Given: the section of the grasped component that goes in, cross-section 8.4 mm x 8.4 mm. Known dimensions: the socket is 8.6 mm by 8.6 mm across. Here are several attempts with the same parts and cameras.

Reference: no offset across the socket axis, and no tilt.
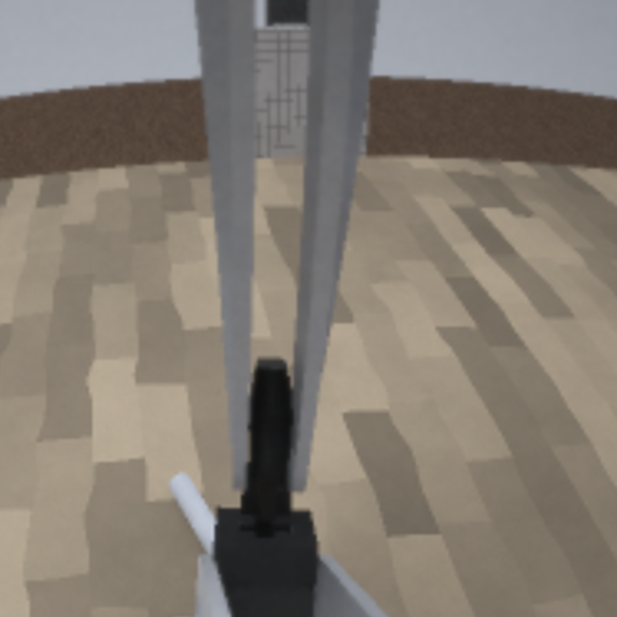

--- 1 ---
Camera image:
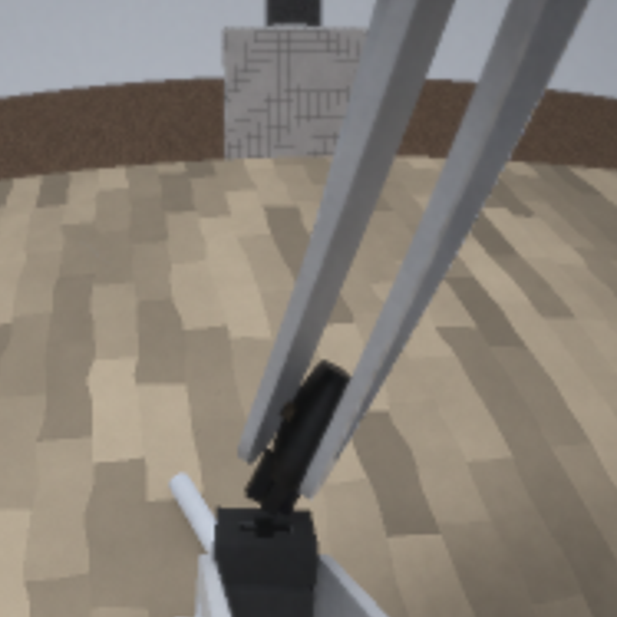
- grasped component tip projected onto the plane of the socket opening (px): (265, 526)

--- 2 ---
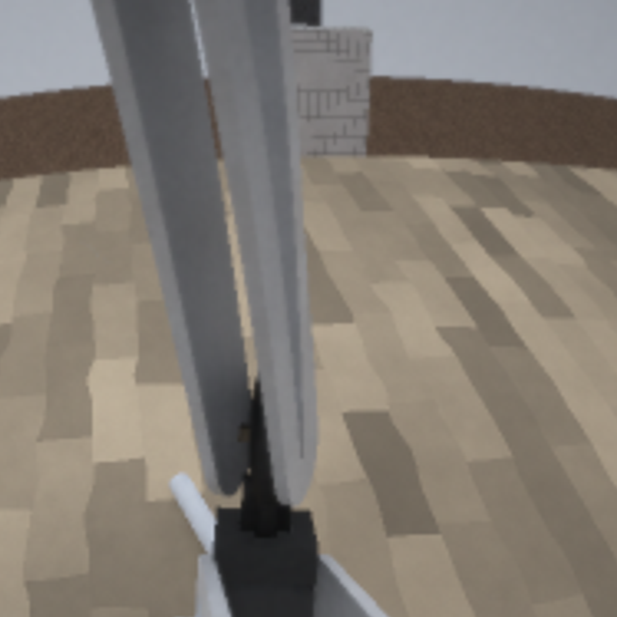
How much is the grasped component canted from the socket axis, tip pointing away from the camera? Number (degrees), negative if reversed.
0.0
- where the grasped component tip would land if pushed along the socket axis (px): (265, 526)

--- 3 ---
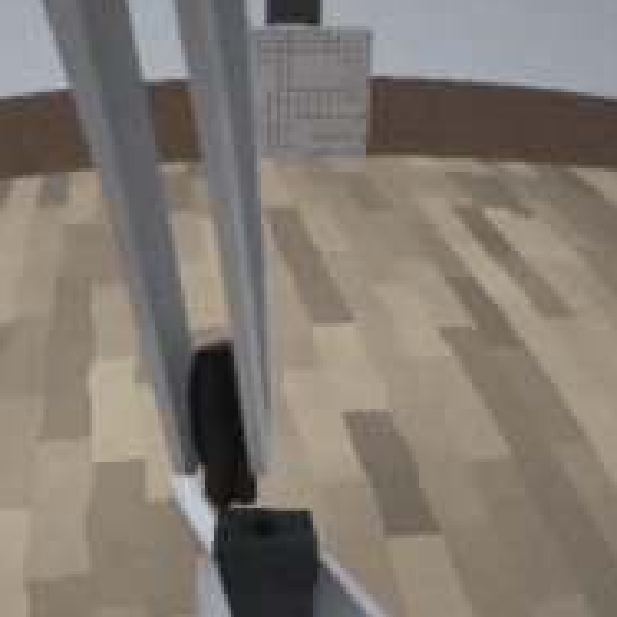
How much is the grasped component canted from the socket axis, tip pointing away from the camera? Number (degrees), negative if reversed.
-0.1
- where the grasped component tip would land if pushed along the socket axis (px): (230, 530)
